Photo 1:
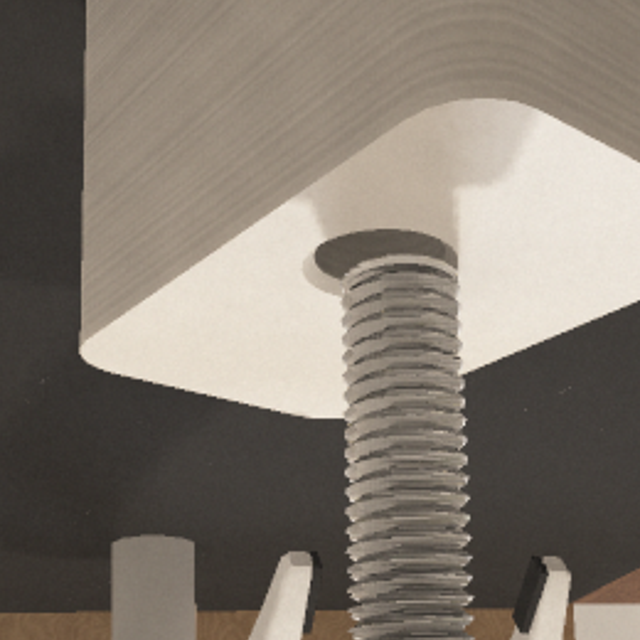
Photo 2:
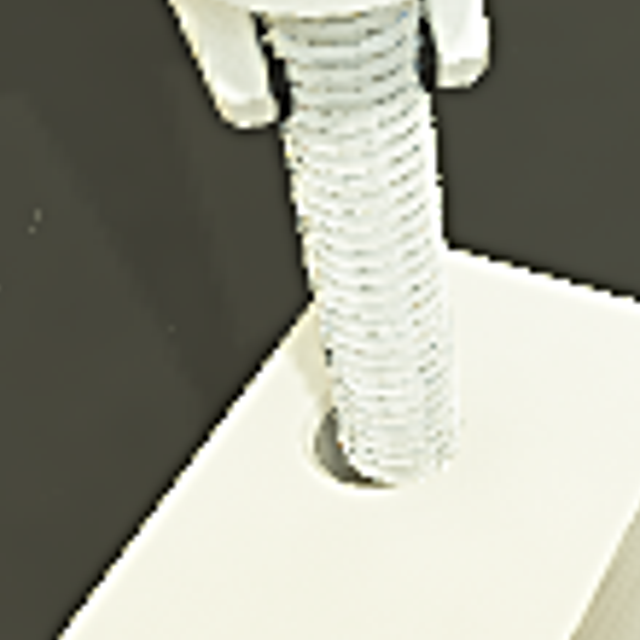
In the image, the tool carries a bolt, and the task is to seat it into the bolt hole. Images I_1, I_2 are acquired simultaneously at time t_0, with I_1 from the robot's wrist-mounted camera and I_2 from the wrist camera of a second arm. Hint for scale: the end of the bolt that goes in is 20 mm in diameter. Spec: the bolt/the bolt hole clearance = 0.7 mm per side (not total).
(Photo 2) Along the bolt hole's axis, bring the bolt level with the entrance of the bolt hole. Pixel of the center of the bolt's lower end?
(402, 441)

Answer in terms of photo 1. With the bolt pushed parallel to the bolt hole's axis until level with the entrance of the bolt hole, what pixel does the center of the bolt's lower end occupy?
(399, 276)

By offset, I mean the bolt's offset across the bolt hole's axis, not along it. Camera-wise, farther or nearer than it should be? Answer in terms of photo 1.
Farther

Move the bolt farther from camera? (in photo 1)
No

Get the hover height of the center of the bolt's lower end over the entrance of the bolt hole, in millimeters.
0 mm

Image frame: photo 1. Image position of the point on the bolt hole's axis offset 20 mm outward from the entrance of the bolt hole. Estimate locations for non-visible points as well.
(384, 383)

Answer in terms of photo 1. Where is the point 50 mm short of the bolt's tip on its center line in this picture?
(409, 575)

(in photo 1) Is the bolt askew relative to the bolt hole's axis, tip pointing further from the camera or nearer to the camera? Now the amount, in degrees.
Nearer, 1°

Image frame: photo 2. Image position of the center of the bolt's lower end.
(402, 440)

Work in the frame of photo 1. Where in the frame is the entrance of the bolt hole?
(380, 267)

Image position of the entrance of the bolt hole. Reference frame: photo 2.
(377, 429)

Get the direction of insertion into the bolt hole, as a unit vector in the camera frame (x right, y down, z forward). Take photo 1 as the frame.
[-0.03, -0.98, 0.20]

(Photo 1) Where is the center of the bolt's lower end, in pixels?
(400, 278)

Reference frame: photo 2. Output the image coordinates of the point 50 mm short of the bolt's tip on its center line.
(367, 200)

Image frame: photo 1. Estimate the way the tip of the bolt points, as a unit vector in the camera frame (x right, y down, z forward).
[-0.02, -0.98, 0.19]

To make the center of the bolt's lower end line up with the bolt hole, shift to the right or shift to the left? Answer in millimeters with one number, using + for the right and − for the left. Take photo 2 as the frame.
-4
